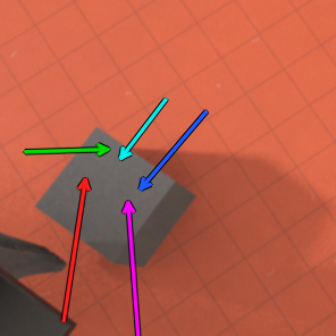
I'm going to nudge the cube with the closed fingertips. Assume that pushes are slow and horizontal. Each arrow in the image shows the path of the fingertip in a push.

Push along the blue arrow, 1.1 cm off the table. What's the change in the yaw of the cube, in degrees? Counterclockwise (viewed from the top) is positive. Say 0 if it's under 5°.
0
